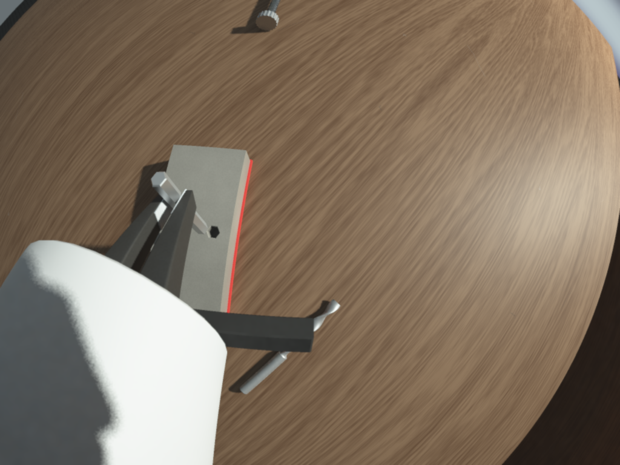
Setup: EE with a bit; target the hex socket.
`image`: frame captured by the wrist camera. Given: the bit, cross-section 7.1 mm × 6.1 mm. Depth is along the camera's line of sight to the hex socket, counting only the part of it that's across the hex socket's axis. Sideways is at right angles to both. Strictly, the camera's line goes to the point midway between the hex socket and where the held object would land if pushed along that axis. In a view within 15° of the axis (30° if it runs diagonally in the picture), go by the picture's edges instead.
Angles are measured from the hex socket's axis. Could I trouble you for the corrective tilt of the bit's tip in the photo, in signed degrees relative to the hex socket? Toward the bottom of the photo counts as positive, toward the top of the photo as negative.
-11.0°
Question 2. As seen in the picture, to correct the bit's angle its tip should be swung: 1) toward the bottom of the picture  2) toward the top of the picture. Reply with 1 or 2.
2
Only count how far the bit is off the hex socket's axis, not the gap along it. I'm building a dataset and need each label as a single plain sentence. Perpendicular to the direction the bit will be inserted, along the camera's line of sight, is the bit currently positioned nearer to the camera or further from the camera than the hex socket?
It is positioned further from the camera.
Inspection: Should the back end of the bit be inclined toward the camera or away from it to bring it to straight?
The back end should be inclined 4.7° toward the camera.
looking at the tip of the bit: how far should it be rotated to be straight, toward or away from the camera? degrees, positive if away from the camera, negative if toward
+4.7°
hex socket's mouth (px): [213, 232]
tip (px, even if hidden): [202, 228]
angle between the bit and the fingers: 61.0 deg
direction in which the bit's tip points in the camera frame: [-0.06, 0.32, 0.95]
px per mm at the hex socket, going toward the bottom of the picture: 1.7
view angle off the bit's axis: 27.0 deg
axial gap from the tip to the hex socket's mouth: 12 mm
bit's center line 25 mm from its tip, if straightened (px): [185, 221]
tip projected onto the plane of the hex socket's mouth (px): [208, 231]
